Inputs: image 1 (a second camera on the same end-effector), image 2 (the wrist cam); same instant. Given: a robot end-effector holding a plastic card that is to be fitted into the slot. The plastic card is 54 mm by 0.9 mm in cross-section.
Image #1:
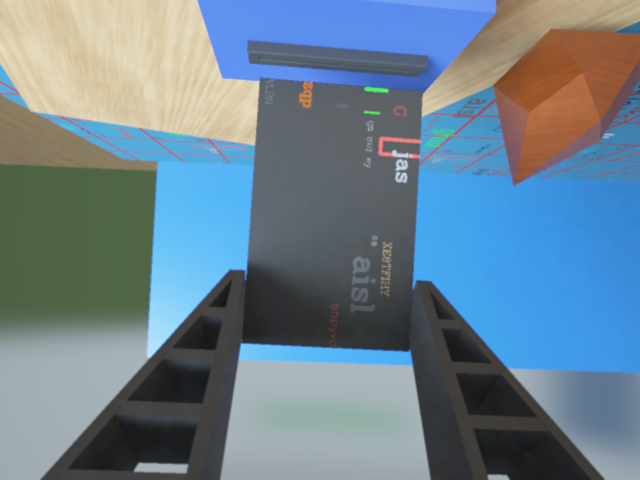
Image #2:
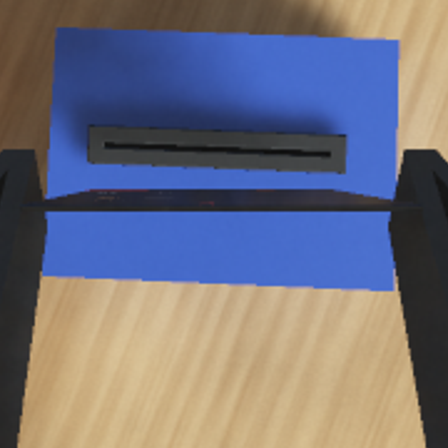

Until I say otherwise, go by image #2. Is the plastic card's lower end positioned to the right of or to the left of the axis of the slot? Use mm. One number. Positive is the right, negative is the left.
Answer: -1.0
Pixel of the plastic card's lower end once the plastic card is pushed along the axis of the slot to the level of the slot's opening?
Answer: [212, 189]
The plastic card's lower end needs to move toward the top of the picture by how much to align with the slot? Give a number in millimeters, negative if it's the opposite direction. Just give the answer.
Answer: 9.7
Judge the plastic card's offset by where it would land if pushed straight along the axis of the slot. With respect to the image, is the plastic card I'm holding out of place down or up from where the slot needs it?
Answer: down
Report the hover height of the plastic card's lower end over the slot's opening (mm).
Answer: 10.8 mm
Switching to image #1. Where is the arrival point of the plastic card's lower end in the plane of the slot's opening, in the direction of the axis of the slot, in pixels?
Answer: [343, 52]
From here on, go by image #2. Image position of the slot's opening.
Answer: [216, 149]
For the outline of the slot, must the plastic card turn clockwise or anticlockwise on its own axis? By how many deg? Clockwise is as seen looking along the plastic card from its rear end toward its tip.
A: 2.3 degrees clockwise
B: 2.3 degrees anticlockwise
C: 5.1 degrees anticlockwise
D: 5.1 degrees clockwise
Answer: A
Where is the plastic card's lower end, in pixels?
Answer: [212, 190]
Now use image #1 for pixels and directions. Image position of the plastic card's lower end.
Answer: [342, 84]
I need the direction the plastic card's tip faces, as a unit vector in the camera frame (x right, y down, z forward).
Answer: [0.06, -1.00, 0.04]
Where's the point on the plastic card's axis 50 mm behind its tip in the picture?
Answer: [333, 236]
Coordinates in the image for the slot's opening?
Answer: [337, 65]
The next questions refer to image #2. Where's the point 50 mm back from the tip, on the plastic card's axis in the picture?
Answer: [216, 198]
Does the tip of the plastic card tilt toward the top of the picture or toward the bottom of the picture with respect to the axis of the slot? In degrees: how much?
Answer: 0.0 degrees
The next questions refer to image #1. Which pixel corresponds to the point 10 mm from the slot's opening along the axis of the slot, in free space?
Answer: [336, 93]
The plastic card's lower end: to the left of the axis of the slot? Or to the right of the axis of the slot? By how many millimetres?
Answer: Right, 1.9 mm
